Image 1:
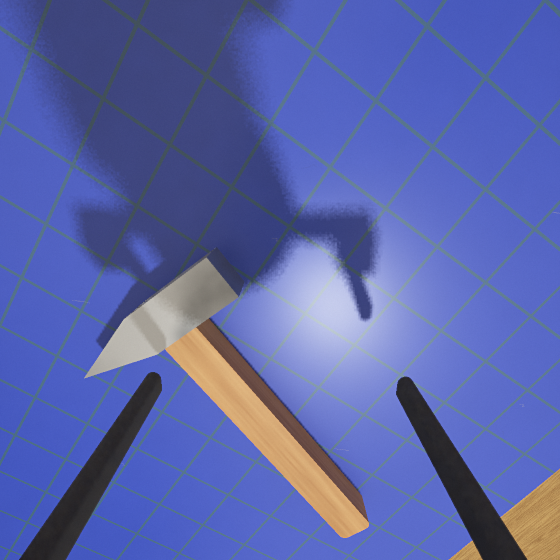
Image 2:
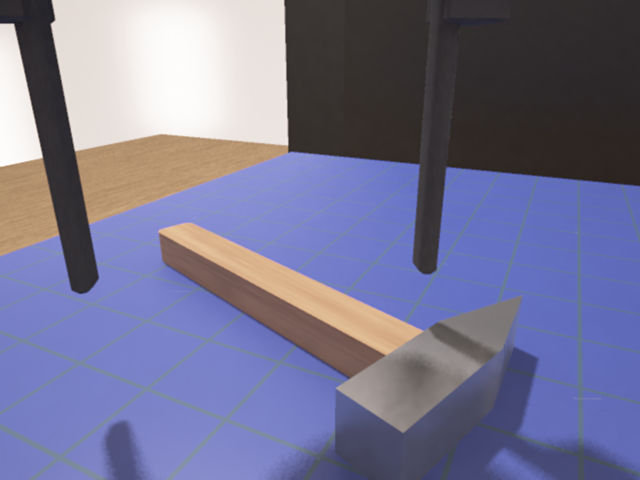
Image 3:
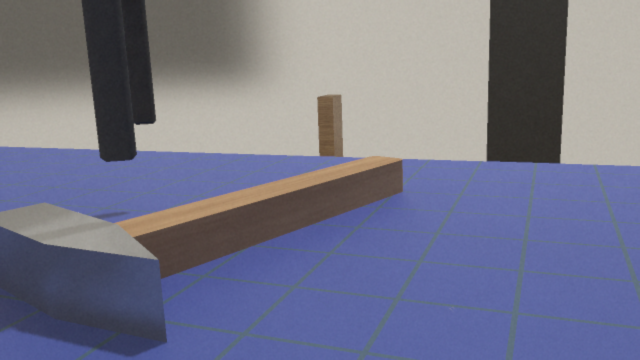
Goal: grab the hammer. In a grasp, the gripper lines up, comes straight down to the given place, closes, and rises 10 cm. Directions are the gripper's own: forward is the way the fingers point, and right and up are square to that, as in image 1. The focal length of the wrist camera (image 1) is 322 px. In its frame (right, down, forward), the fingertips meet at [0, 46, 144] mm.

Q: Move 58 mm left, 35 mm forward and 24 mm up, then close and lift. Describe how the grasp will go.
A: It's held firmly, and lifts cleanly.
